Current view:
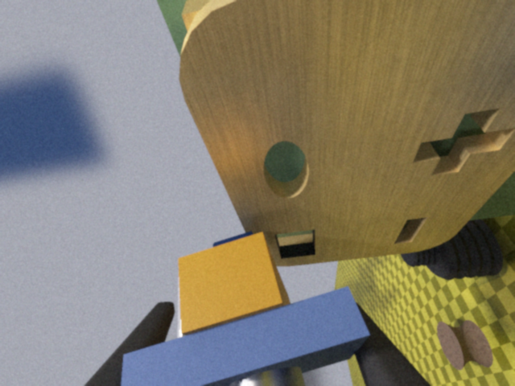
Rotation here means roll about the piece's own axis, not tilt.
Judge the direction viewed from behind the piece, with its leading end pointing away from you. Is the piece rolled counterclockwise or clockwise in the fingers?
counterclockwise
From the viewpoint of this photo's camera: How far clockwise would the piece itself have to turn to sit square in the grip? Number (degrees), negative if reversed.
+12
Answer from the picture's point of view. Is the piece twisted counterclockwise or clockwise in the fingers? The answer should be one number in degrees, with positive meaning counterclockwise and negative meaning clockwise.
+12
